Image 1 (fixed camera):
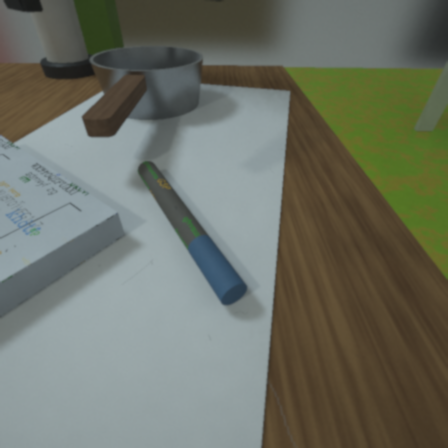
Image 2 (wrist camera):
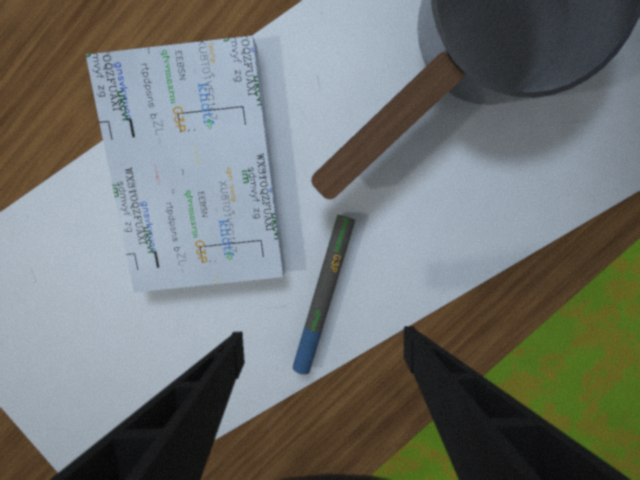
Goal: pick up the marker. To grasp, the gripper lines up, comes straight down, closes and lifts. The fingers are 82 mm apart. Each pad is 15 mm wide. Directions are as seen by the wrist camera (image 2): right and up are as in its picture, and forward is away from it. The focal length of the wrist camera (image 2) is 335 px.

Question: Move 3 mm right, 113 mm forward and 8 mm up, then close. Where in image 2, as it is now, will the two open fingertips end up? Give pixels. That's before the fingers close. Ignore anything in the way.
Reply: (277, 295) and (373, 292)

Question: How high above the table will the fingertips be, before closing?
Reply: 8 mm

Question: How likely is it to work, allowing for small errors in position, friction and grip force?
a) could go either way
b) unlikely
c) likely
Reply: a

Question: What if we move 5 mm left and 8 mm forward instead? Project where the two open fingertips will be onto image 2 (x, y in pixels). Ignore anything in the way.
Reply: (239, 342) and (391, 337)

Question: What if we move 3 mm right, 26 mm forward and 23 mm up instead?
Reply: (259, 294) and (398, 290)

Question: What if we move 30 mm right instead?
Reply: (301, 347) and (461, 342)

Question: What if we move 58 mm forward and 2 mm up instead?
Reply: (263, 316) and (382, 312)
